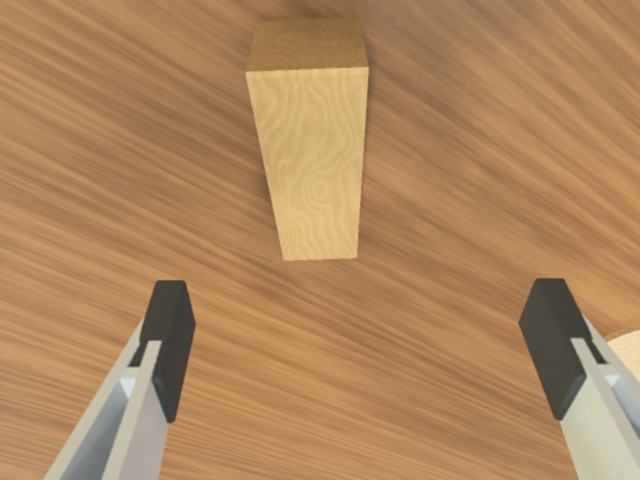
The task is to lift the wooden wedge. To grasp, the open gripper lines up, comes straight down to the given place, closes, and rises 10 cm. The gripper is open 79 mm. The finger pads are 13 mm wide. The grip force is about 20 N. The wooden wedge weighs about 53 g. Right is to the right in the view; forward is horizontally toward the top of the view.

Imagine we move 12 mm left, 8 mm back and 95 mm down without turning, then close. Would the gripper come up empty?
No.

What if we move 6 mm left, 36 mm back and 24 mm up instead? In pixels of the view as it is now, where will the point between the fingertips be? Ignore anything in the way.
[332, 471]
